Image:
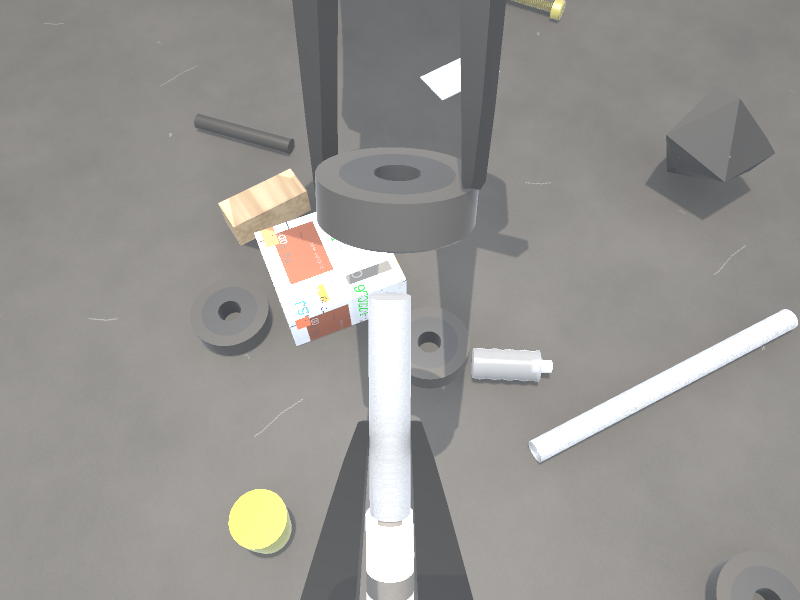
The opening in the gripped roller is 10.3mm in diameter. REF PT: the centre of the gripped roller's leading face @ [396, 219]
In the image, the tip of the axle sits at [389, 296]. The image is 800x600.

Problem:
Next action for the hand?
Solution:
Swing the gripped roller's tail end 19 deg away from the camera, pivoting on its leading end. Shift the gripped roller 1 mm left and 7 mm toward the camera. Then slide it straight on.

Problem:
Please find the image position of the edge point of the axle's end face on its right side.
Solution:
[411, 296]

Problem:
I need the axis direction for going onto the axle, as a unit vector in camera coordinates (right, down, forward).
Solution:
[0.00, 0.98, 0.19]

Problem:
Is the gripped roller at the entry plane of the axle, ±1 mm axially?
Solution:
no

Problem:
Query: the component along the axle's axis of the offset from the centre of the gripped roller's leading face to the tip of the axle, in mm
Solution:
16 mm

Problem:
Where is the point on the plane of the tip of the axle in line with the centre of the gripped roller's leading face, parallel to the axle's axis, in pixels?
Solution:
[396, 290]

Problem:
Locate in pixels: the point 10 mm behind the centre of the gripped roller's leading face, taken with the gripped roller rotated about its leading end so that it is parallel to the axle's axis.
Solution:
[396, 174]
